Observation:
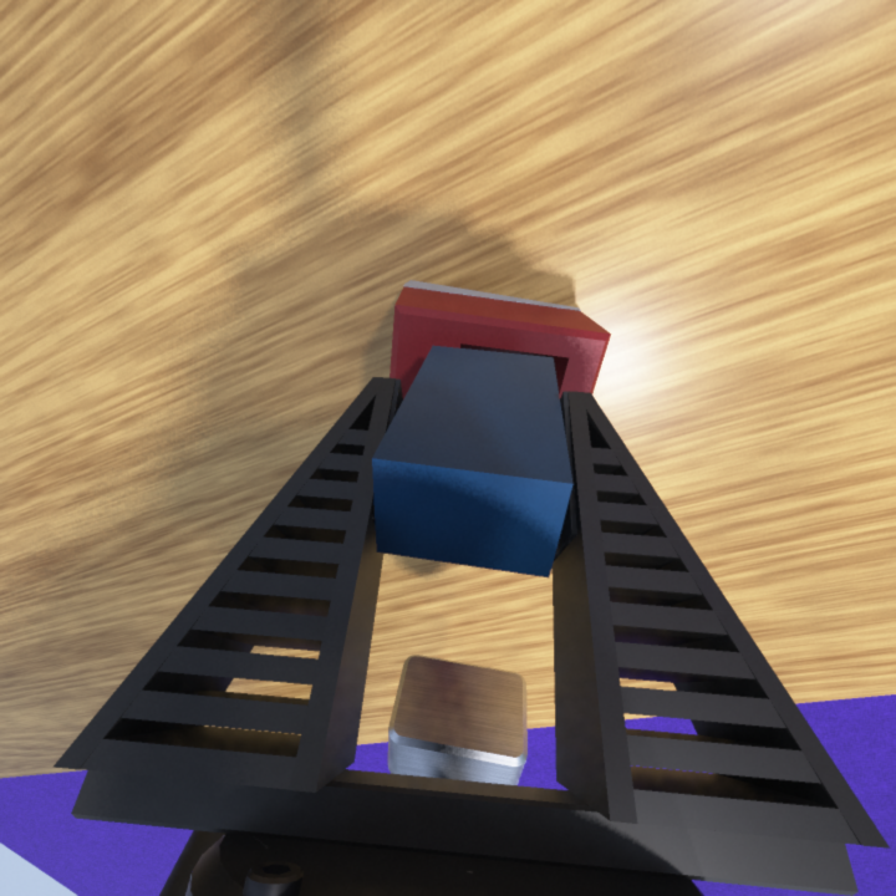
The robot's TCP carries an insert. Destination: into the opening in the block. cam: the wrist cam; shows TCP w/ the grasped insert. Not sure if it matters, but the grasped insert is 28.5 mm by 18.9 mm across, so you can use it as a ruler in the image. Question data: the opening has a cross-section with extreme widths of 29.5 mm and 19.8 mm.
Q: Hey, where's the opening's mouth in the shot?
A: (508, 385)
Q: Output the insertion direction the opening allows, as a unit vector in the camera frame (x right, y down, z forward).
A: [-0.01, -0.48, 0.88]
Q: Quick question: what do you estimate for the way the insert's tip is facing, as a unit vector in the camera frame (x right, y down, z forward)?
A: [0.15, -0.52, 0.84]
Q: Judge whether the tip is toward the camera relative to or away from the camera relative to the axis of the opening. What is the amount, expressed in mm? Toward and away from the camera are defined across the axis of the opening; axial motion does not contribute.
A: Toward, 6.0 mm
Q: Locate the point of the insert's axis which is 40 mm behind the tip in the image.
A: (471, 483)
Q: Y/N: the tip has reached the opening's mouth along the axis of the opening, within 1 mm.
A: No
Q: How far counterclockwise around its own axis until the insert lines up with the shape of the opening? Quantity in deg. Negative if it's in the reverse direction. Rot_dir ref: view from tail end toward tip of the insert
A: -4
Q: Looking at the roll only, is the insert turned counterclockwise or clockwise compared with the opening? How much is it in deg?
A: Counterclockwise, 4°
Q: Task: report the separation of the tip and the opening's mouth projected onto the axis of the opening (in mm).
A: 12.4 mm
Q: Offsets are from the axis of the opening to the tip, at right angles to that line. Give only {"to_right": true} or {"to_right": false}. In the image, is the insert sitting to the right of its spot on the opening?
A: {"to_right": false}
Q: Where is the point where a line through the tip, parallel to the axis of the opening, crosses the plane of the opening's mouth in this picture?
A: (484, 371)
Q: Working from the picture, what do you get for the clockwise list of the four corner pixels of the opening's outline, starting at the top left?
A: (460, 343), (569, 357), (551, 424), (450, 412)
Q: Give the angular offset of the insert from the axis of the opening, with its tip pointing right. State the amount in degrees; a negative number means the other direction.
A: 10
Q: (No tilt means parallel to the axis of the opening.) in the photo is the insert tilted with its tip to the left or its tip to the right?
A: right
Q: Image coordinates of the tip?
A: (488, 388)
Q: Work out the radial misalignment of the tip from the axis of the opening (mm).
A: 7.9 mm
